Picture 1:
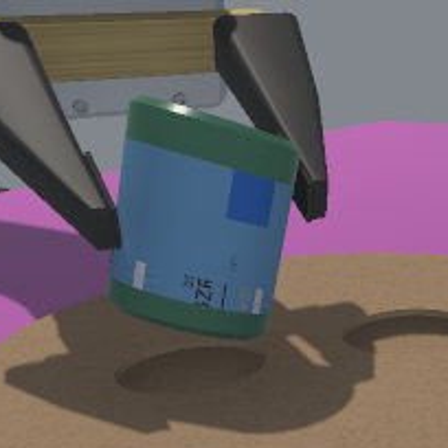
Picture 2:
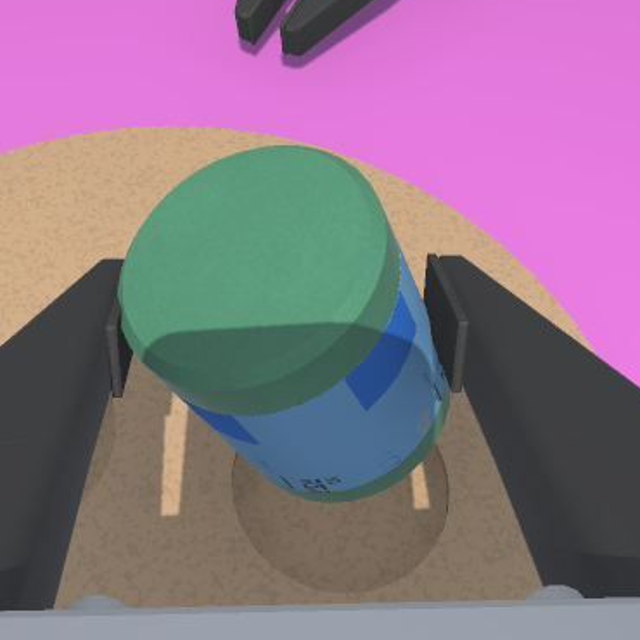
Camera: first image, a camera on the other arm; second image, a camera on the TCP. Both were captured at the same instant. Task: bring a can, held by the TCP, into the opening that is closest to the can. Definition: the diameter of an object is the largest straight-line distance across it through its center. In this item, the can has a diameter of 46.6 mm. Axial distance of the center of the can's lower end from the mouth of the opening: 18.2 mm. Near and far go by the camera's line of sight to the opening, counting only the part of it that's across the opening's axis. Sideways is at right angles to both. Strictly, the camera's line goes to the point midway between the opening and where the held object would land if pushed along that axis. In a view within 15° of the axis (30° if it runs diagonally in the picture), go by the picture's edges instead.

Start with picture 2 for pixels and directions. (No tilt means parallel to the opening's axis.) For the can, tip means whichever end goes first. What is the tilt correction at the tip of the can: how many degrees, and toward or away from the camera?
8° toward the camera
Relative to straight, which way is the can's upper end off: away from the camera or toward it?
Its upper end is off toward the camera.
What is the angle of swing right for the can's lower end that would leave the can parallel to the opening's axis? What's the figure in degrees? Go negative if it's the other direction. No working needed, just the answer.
-20
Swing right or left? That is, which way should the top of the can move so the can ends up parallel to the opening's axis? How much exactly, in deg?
Right, 20°
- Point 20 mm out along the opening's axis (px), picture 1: [178, 304]
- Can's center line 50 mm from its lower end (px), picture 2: [255, 271]
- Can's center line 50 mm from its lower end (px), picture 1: [215, 145]
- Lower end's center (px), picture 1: [188, 319]
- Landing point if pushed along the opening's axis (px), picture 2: [336, 433]
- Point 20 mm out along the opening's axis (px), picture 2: [347, 438]
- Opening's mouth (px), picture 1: [191, 364]
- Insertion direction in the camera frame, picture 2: [-0.01, 0.65, 0.76]
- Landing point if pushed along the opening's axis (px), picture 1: [200, 375]
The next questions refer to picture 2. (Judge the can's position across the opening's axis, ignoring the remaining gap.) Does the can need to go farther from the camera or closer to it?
Closer to the camera, by 10.5 mm.
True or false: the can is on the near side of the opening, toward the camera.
False
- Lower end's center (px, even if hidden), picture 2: [342, 394]
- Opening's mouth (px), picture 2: [340, 479]
